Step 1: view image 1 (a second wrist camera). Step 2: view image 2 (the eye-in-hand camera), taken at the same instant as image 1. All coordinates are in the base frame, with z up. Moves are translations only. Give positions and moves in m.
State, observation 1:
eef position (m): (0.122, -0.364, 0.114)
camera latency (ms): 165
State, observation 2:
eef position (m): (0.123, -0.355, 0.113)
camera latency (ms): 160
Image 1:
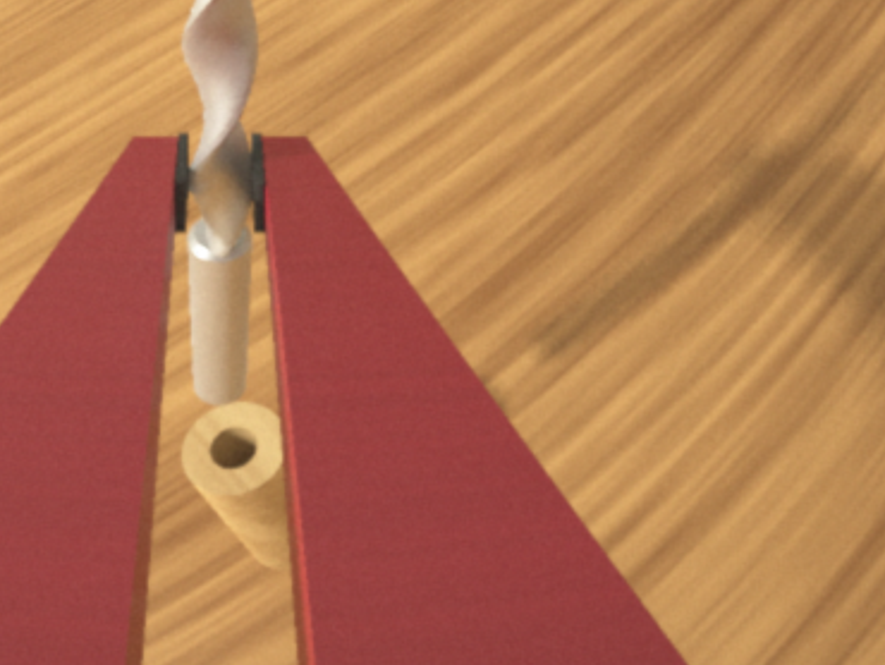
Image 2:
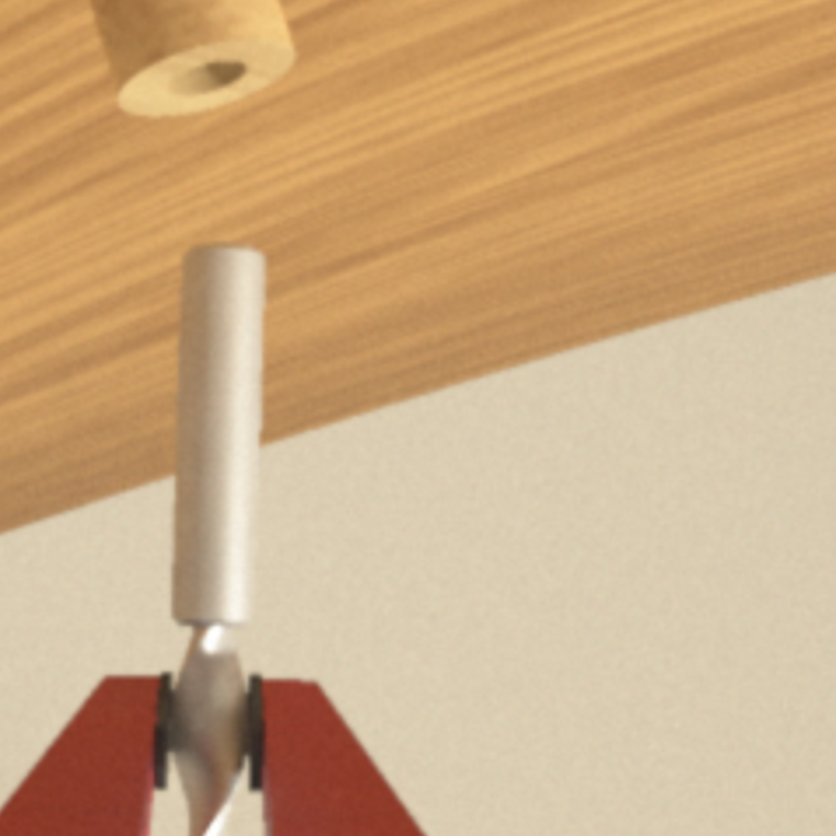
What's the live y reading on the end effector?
-0.355

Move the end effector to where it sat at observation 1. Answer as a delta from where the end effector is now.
(-0.001, -0.009, 0.001)

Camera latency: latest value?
160 ms

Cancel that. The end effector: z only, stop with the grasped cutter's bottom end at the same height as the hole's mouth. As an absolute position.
(0.123, -0.355, 0.094)

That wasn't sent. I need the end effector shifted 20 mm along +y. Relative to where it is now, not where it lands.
(0.000, 0.020, 0.000)
